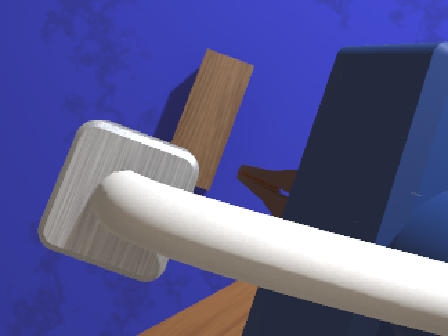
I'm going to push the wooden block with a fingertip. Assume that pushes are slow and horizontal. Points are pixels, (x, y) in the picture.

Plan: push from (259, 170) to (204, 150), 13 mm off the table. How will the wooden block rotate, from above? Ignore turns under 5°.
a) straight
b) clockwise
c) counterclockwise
b
